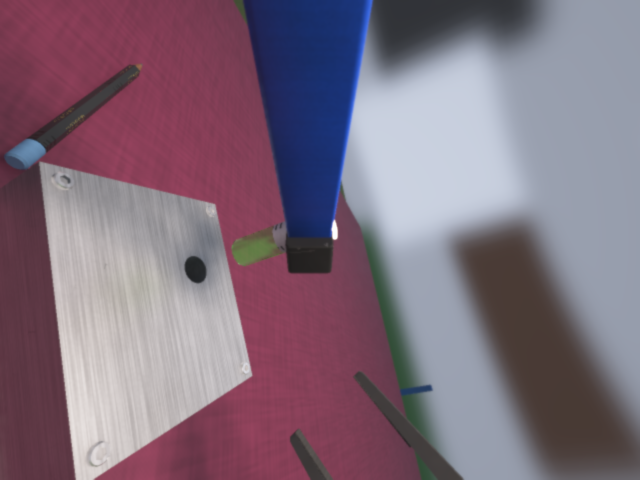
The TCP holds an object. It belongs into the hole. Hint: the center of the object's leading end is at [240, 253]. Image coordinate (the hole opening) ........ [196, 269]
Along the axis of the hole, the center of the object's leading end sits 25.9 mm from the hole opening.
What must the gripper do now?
It's lined up and straight, so push it straight in.

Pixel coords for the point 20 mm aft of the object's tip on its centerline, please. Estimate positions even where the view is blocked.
[278, 239]

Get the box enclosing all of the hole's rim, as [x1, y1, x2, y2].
[184, 256, 206, 283]

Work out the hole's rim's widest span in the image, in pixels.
28 px

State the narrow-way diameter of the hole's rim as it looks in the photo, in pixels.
21 px

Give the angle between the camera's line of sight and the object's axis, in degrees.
55°

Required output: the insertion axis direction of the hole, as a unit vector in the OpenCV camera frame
[-0.89, 0.30, 0.33]

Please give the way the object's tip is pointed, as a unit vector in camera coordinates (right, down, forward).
[-0.89, 0.30, 0.33]

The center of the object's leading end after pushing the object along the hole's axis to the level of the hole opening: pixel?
[196, 268]
